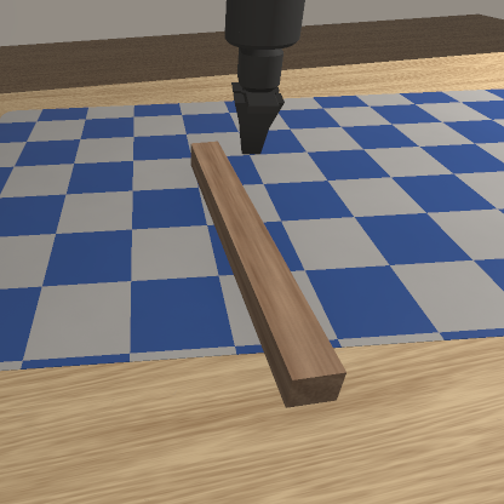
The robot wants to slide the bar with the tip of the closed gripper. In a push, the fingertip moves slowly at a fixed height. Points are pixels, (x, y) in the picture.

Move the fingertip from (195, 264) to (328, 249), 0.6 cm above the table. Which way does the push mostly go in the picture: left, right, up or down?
right

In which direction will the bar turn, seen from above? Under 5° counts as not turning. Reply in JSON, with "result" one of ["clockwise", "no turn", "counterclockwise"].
{"result": "counterclockwise"}
